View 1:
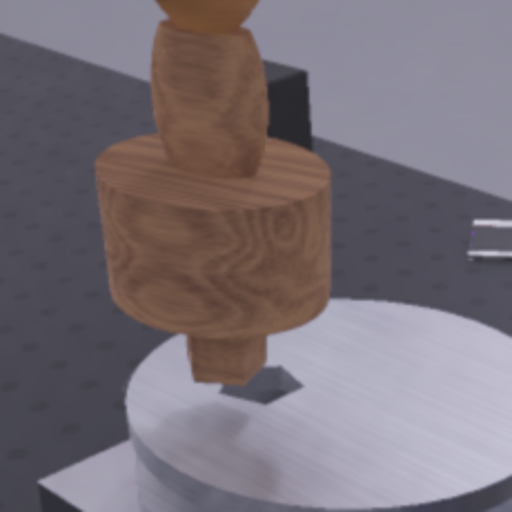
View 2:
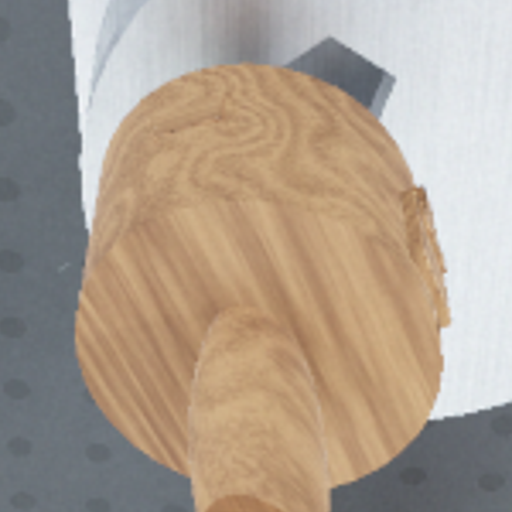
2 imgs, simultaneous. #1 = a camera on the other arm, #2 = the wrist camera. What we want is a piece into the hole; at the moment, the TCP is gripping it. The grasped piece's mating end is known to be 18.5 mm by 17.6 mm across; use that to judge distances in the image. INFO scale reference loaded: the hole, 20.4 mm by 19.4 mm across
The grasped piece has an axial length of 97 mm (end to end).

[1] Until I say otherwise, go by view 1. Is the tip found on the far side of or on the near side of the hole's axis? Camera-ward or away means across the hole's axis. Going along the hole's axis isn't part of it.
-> Near side
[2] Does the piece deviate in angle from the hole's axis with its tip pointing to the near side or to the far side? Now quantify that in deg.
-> Far side, 4°
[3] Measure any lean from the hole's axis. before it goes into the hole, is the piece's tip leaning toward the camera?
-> no
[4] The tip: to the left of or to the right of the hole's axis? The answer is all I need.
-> Left
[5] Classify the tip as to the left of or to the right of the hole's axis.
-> Left
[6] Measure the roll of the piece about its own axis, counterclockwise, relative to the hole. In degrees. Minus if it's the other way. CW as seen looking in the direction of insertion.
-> +20
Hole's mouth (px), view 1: (260, 383)
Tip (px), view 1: (225, 367)
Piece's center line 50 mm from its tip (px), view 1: (212, 148)
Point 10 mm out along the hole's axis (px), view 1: (258, 345)
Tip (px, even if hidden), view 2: (260, 131)
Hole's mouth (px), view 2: (328, 99)
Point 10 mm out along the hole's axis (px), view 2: (334, 134)
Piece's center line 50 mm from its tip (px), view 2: (260, 385)
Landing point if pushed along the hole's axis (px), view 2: (257, 101)
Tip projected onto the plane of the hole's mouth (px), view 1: (227, 399)
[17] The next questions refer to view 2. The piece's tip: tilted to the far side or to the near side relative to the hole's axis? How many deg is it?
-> Near side, 3°
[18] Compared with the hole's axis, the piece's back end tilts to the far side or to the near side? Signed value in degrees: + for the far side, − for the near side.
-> +3
